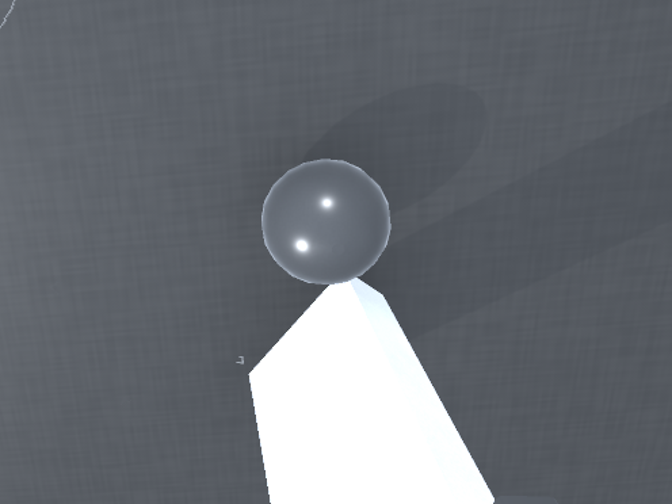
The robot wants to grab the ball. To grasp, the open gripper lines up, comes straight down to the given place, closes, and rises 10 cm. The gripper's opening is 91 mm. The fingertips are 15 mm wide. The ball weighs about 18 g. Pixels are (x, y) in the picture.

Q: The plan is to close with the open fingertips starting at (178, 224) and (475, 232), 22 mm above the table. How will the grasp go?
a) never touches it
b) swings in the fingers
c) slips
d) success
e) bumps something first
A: d
